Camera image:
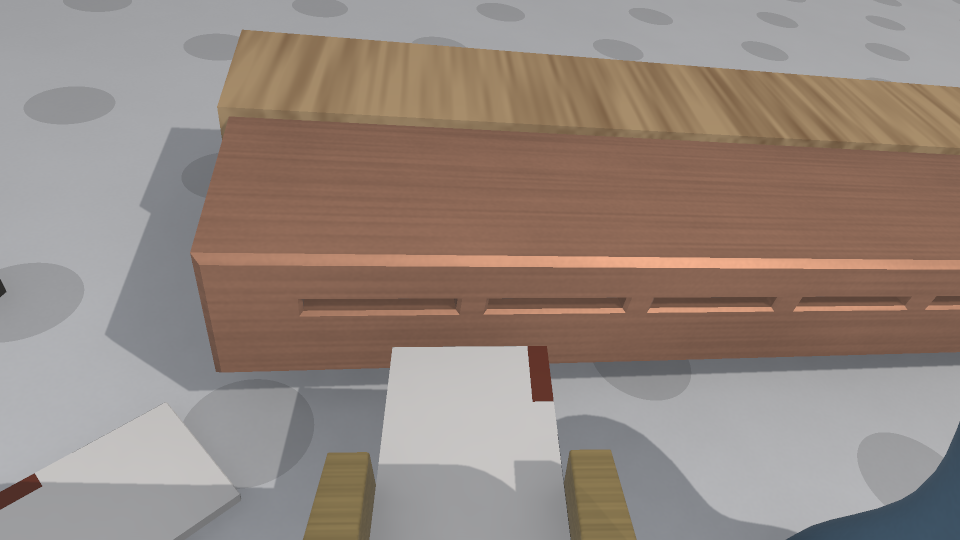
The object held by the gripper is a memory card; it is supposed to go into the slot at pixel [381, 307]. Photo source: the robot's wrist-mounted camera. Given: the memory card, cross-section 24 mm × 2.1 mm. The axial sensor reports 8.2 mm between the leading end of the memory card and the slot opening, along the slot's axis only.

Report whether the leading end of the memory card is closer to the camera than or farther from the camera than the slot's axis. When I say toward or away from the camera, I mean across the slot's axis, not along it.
Farther
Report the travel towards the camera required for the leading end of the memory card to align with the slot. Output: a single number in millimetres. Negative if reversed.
3.5
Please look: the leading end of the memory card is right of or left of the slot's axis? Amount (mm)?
13.0 mm right
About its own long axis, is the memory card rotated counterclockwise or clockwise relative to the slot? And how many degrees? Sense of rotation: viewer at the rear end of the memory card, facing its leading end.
8° counterclockwise
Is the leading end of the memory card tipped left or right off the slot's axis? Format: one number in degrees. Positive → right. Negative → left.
8
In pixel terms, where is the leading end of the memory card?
(469, 350)
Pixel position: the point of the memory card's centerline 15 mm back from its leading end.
(470, 431)
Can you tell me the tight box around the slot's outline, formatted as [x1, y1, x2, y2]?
[302, 301, 458, 313]
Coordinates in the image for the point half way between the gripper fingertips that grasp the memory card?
(470, 481)
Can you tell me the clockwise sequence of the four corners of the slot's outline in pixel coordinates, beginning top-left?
(302, 302), (458, 301), (456, 312), (303, 313)
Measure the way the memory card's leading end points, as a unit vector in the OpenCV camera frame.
[-0.02, -0.67, 0.74]
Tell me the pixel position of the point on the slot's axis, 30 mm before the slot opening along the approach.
(390, 476)
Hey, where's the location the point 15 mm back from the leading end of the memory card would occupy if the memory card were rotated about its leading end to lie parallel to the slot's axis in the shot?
(484, 431)
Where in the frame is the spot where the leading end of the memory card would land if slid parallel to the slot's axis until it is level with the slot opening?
(463, 312)
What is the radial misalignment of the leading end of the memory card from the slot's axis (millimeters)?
13.5
